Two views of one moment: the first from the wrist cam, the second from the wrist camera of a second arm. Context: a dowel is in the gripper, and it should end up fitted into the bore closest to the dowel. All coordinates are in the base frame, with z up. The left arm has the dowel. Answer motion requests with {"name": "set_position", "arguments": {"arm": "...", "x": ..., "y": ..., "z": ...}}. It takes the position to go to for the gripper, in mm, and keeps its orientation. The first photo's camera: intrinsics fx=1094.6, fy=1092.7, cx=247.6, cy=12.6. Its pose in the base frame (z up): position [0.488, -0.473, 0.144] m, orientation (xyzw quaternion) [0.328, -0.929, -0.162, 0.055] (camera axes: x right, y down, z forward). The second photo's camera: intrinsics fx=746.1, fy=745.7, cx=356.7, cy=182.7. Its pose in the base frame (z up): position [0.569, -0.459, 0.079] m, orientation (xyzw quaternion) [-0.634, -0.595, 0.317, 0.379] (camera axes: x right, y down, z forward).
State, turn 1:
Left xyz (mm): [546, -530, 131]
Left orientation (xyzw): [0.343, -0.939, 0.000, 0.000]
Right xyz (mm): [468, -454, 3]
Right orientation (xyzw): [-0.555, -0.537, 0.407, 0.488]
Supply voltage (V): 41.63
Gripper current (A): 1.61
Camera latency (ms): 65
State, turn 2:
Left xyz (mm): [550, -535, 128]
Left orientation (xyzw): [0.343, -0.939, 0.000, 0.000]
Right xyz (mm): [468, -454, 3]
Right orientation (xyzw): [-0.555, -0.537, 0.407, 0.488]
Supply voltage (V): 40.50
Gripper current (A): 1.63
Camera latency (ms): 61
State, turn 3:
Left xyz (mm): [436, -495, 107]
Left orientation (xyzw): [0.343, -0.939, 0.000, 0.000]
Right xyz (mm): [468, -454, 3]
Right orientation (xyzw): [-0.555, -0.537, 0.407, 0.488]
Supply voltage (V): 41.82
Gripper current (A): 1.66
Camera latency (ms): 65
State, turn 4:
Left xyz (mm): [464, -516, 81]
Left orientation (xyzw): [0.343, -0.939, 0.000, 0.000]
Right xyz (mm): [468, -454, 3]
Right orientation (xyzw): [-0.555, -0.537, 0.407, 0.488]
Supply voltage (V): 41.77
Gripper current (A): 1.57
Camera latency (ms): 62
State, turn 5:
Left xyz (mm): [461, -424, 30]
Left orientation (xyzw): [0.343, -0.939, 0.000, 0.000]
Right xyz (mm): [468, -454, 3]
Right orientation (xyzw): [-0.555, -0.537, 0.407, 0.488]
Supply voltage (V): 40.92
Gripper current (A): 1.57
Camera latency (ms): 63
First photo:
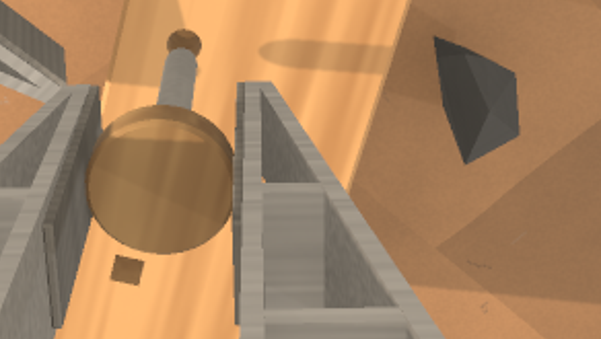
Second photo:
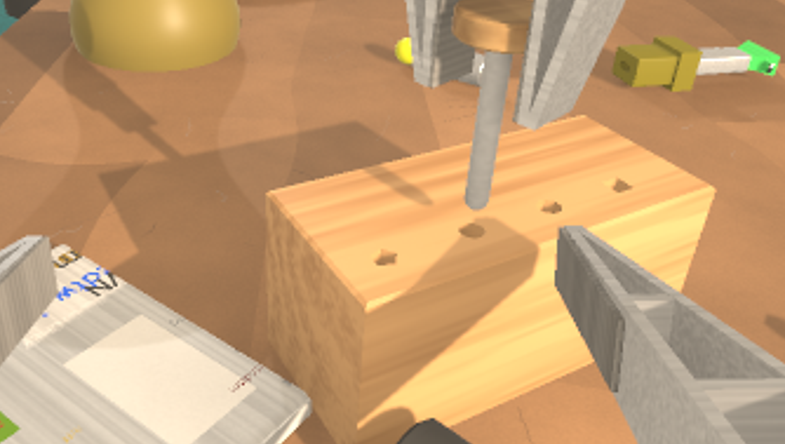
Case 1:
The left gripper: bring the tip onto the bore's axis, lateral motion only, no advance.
{"name": "set_position", "arguments": {"arm": "left", "x": 461, "y": -424, "z": 30}}

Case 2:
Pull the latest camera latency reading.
63 ms
